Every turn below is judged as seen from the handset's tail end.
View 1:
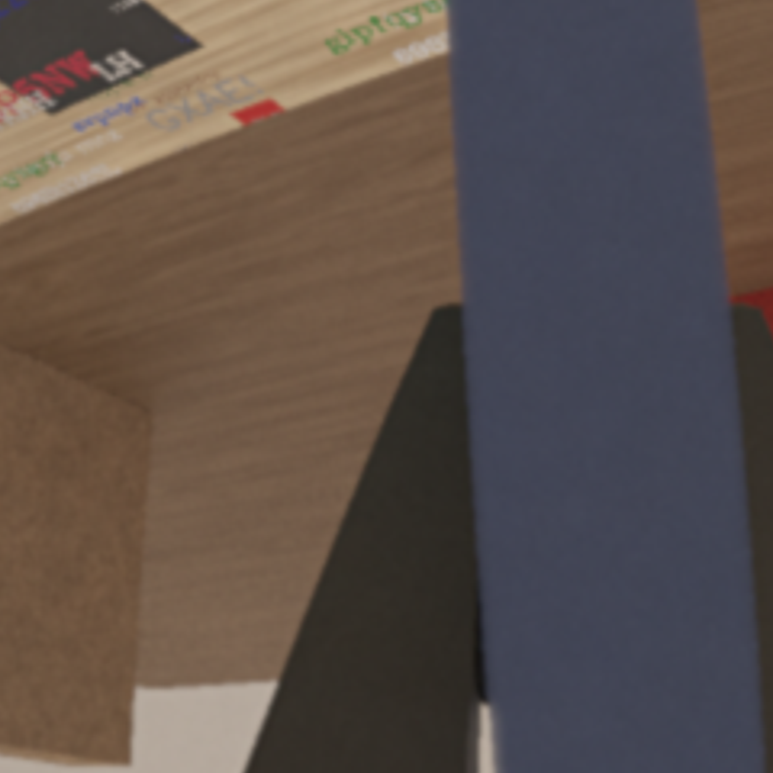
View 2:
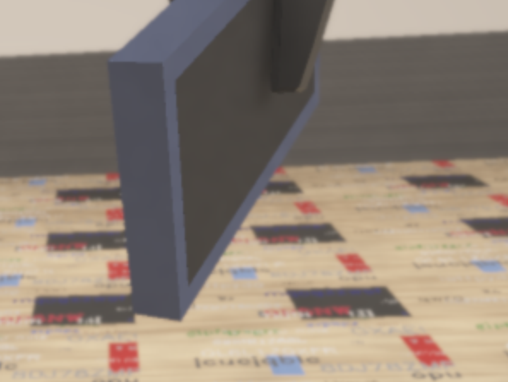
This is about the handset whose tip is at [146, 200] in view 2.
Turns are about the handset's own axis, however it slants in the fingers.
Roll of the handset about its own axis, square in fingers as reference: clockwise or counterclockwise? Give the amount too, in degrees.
Counterclockwise, 4 deg
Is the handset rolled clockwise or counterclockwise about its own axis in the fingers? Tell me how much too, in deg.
Counterclockwise, 4 deg
